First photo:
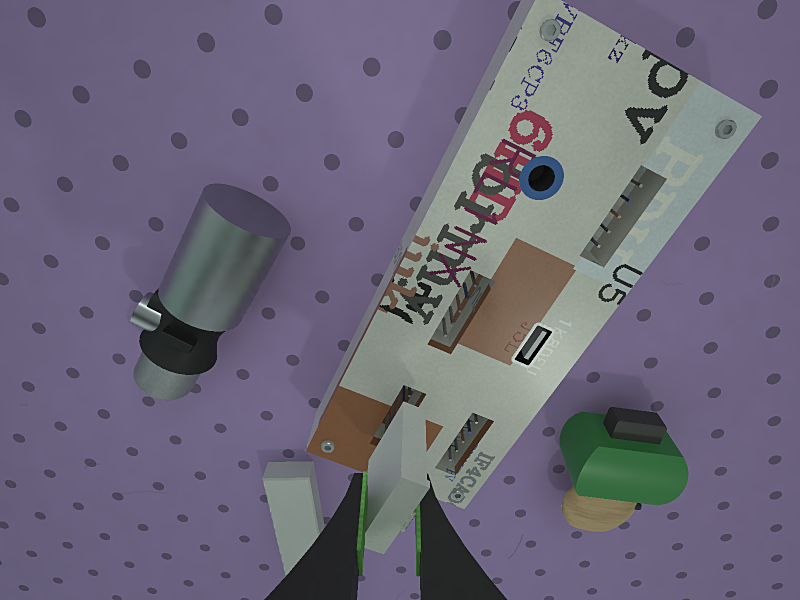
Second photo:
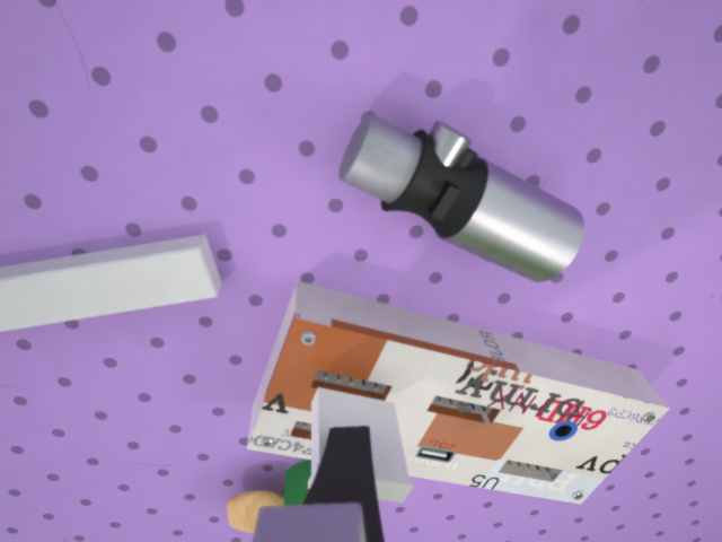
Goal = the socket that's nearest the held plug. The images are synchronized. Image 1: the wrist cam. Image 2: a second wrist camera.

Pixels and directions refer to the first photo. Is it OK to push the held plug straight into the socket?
Yes. It's lined up and straight, so push it straight in.
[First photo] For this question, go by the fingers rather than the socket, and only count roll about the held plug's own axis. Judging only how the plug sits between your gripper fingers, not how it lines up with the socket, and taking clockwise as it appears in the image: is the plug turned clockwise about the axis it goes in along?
Yes
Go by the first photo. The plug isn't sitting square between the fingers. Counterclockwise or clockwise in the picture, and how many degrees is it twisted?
Clockwise, 24.8°
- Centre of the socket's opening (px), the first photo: x=397, y=419
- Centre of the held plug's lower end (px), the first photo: x=396, y=434
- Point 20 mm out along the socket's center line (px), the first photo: x=394, y=469
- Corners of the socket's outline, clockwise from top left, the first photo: x=403, y=384, x=426, y=394, x=391, y=451, x=369, y=443
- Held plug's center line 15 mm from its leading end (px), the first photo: x=394, y=474
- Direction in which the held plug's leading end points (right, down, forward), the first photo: [0.03, -0.45, 0.89]
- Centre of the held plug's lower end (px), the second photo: x=353, y=402
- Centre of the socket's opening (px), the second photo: x=351, y=386
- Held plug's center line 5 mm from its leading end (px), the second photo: x=354, y=415
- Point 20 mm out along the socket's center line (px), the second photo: x=357, y=439
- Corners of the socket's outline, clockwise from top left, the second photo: x=317, y=370, x=392, y=386, x=384, y=402, x=310, y=387
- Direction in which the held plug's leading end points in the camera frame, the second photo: [-0.09, -0.51, 0.85]
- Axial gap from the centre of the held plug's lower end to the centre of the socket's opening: 6.5 mm
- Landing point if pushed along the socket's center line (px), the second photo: x=351, y=386
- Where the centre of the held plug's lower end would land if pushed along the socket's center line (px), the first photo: x=396, y=419
